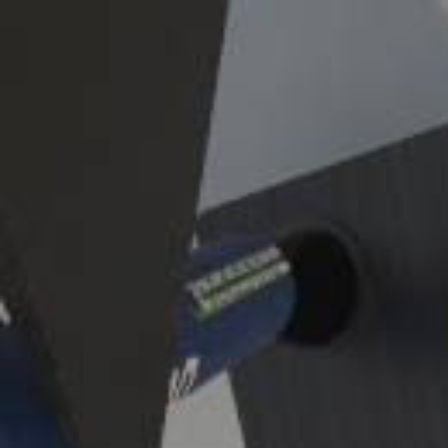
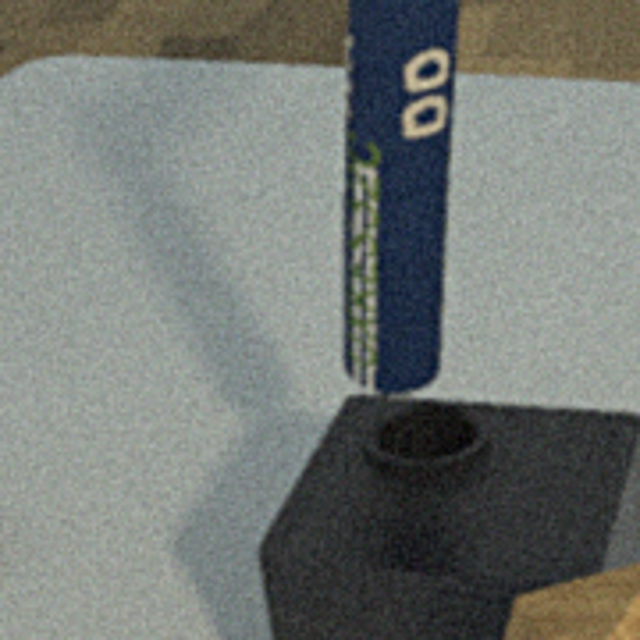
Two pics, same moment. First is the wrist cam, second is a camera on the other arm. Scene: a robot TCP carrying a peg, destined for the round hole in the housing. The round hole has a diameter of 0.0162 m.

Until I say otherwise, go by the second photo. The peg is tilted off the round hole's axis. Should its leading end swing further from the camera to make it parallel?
no
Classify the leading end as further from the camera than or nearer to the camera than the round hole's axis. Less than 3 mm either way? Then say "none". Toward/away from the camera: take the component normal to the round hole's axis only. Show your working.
The second photo: leading end at (392, 363), round hole at (425, 431)
The first photo: leading end at (243, 291), round hole at (305, 288)
Let g be the gap along the axis, d the offset away from the second photo's camera, and s the offset to the right in the second photo
s ≈ -4.2 mm
In the second photo it looks 10.8 mm out along the axis: 0.87 g + 0.49 d = 10.8
In the first photo it looks 0.3 mm across the axis (down is positive): -0.85 d - 0.53 s = 0.3
Solving: g = 11.1 mm, d = 2.3 mm
Answer: none
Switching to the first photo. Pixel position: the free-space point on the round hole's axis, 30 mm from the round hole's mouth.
(212, 288)
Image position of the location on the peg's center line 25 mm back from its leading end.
(190, 319)
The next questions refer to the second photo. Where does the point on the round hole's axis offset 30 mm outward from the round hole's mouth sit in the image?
(412, 254)
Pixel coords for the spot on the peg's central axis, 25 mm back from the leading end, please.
(395, 228)
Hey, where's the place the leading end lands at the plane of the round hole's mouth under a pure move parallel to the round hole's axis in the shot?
(398, 426)
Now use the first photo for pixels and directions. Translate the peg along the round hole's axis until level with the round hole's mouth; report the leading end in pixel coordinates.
(276, 290)
